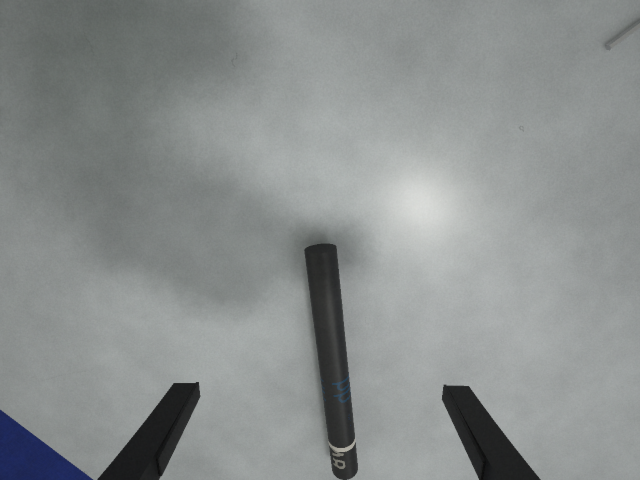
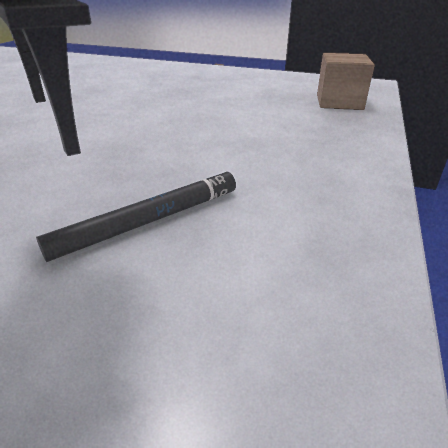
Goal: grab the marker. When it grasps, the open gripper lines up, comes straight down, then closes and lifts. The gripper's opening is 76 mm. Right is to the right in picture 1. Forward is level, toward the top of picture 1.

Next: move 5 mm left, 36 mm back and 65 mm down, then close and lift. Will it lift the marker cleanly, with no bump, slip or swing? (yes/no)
no
